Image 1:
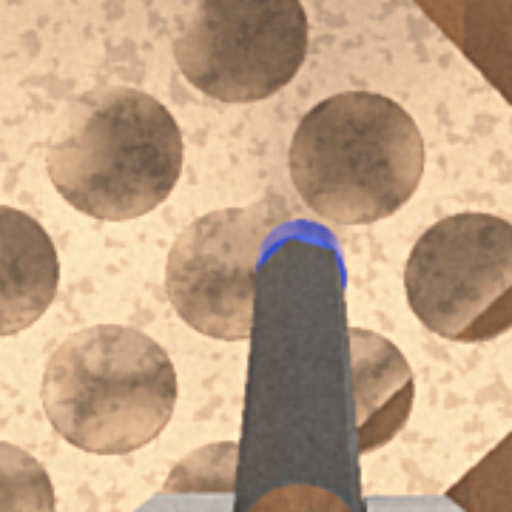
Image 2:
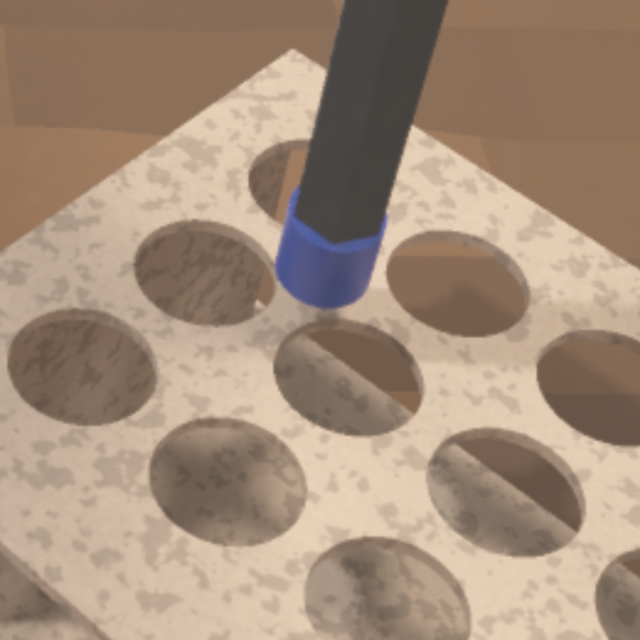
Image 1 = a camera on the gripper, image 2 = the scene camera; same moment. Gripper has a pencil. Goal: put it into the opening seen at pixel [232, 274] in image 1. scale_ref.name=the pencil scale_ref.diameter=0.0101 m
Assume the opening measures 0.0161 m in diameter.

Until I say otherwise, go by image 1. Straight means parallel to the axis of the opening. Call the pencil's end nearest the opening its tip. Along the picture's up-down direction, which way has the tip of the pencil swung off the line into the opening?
Downward
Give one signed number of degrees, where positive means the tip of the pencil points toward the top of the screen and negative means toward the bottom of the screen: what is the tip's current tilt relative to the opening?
-2
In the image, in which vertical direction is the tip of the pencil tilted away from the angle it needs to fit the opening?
Down
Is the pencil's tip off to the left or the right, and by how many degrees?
The right, 5°
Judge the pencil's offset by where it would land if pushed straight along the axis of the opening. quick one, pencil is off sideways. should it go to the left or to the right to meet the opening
to the left
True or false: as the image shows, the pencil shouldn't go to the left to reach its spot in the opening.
False
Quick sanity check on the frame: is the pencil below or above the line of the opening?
Above
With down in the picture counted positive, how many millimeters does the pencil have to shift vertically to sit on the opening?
3.1 mm
